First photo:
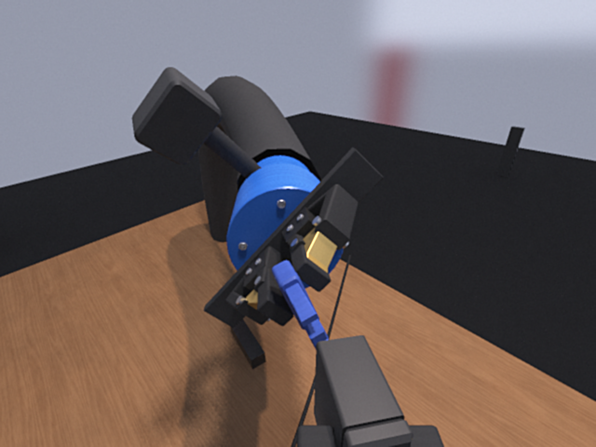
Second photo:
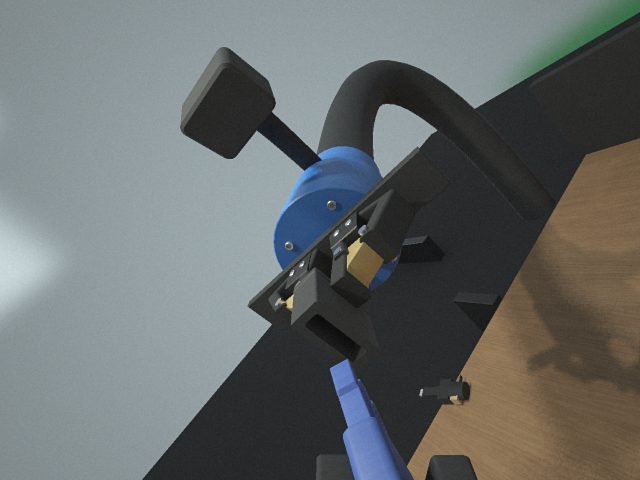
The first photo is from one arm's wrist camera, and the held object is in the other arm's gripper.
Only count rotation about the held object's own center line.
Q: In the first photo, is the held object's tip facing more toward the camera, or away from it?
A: Toward
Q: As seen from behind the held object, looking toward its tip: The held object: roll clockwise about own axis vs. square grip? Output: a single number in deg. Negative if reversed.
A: -26
